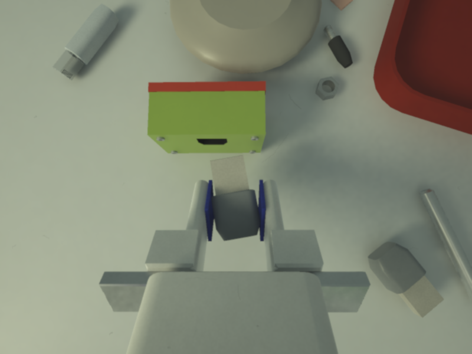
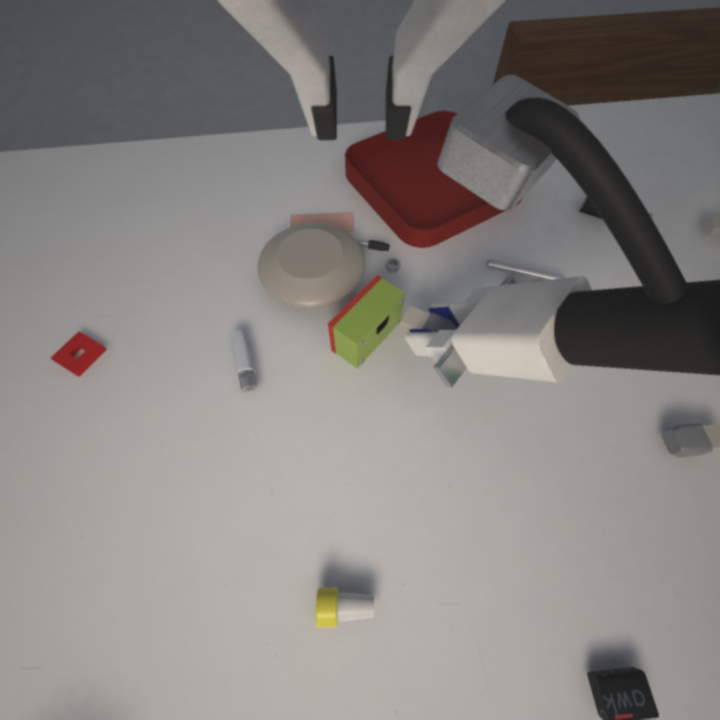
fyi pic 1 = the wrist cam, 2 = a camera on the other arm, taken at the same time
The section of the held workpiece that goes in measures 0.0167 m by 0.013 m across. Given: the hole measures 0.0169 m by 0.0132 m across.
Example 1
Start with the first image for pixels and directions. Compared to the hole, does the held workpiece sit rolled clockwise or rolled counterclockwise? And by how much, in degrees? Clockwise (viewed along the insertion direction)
0.0 degrees

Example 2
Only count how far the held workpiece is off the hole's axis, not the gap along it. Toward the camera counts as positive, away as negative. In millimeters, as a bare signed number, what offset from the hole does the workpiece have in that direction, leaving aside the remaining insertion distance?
15.1

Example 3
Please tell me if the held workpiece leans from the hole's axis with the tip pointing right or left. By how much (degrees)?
Left, 9.8 degrees

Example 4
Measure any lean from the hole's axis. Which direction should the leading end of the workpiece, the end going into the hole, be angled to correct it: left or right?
right

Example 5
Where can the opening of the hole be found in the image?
(212, 141)

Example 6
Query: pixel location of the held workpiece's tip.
(227, 160)

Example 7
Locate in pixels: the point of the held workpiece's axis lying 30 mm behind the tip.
(237, 217)

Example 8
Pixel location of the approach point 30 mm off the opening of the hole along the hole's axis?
(212, 193)

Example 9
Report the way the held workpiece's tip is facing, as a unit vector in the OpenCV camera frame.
[-0.17, -0.98, 0.14]

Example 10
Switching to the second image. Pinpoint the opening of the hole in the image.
(382, 325)

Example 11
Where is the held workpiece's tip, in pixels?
(404, 317)

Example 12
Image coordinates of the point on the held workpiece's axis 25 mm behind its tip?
(433, 330)

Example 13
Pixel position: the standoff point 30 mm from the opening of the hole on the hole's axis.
(412, 345)

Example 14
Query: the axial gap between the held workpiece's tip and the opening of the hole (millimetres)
14.0 mm

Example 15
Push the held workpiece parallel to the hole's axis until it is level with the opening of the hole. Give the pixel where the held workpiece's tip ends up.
(390, 308)

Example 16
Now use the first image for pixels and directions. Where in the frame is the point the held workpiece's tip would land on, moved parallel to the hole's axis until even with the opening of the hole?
(227, 134)
